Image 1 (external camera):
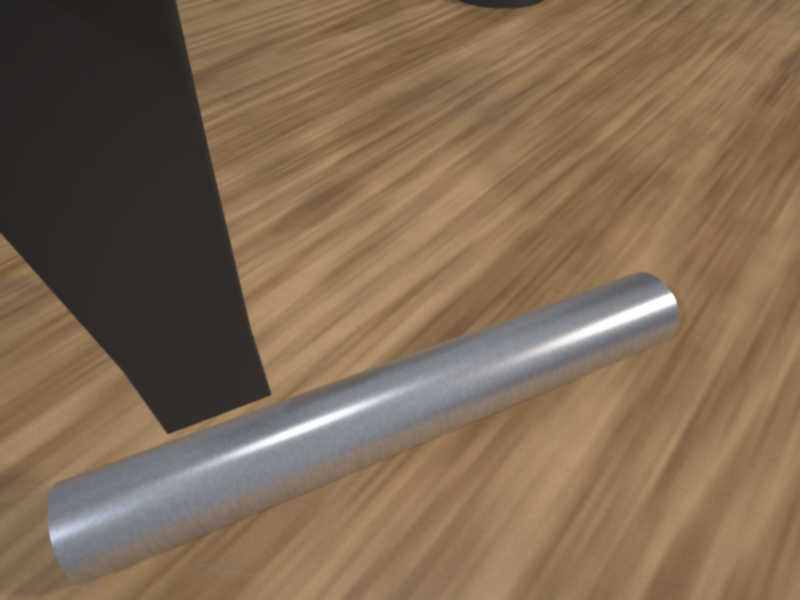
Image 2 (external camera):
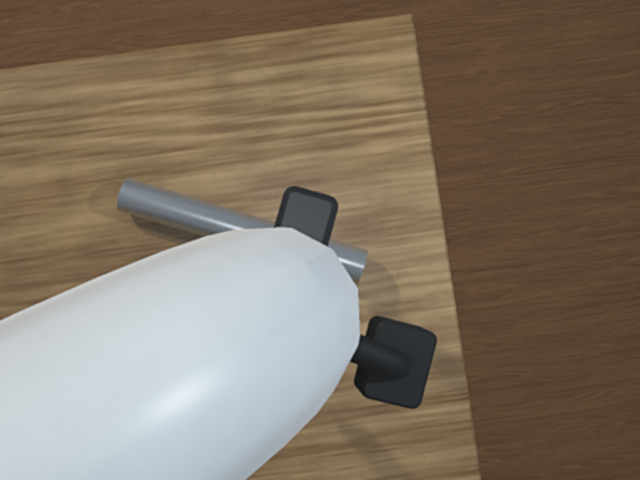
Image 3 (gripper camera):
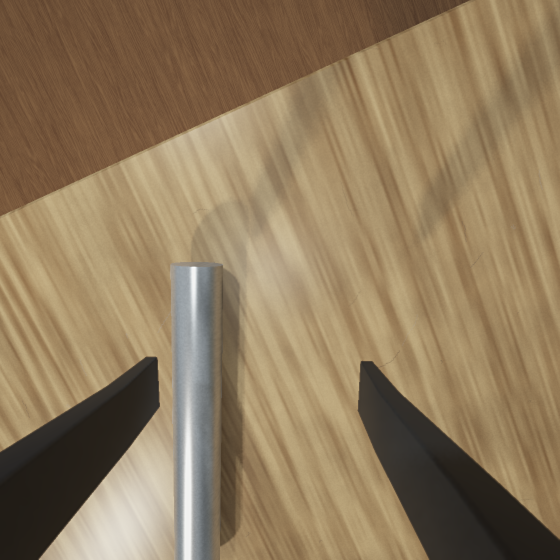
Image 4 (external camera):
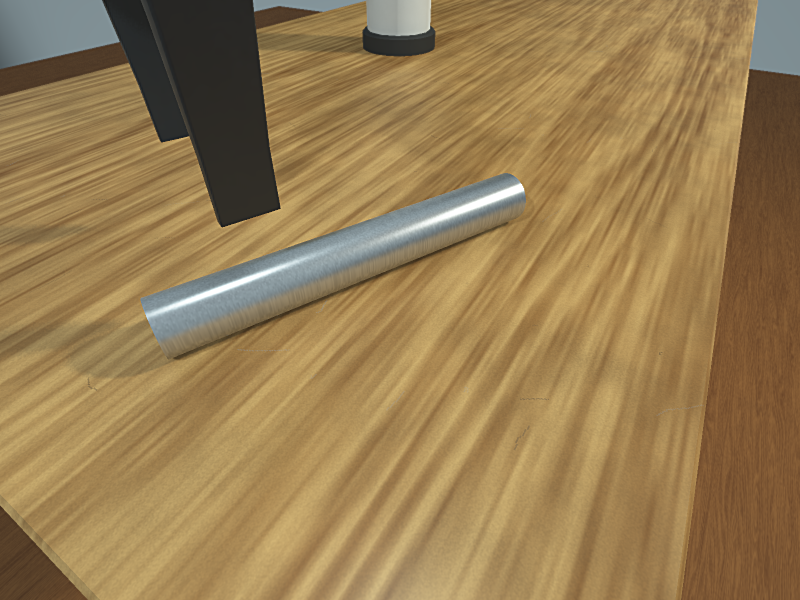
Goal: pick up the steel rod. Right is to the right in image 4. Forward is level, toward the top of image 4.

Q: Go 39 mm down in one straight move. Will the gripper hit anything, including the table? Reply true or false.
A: true
